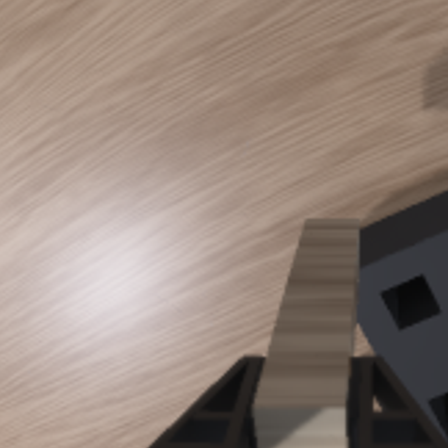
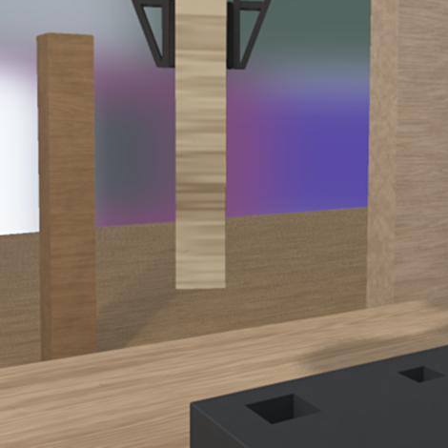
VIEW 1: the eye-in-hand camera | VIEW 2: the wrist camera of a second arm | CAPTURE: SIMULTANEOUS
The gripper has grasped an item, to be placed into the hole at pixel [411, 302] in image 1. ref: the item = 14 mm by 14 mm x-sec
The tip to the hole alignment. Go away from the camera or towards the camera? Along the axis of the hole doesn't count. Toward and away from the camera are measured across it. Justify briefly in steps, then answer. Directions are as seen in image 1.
Image 1: tip at [332, 243], hole at [411, 302]
Image 2: tip at [201, 282], hole at [283, 408]
Let g be the gap along the axis, d the offset away from image 1's camera, and s the offset to the right in image 1
s ≈ -22.7 mm
In image 1 it looks -17.8 mm out along the axis: 0.44 g + 0.89 d + 0.11 s = -17.8
In image 2 it looks 36.3 mm out along the axis: 0.93 g - 0.37 d + 0.02 s = 36.3
Solving: g = 27.3 mm, d = -30.7 mm
Answer: away
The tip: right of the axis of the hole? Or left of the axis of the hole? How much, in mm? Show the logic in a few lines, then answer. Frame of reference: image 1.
Tip at [332, 243], hole at [411, 302]
Gap along the axis ≈ 27.3 mm
Pushed straight in, it lands at [338, 210]
Its miss has a component of 73.5 px left
Scale that way ≈ 3.23 px/mm
Offset = 73.5 / 3.23 = 22.8 mm
Answer: left, 22.8 mm
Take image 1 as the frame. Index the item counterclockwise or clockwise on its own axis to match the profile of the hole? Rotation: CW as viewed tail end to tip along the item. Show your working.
Across its tip, its midline runs from [306, 243] to [359, 243]
Matched to the hole, that would run from [309, 254] to [356, 232]
So it's rolled about 26° clockwise
Answer: counterclockwise
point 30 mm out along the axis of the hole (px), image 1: [415, 350]
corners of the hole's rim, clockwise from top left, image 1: [379, 292], [423, 273], [442, 312], [399, 330]
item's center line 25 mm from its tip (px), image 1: [326, 282]
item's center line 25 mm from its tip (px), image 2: [201, 199]
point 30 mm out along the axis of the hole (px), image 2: [284, 297]
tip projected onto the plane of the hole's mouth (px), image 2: [201, 372]
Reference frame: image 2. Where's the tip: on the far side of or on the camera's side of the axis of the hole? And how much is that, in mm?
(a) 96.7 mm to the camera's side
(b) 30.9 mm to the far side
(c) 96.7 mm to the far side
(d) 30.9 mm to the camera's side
b
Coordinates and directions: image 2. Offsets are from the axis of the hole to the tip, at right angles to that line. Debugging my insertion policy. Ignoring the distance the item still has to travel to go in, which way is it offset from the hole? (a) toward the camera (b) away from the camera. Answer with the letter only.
b
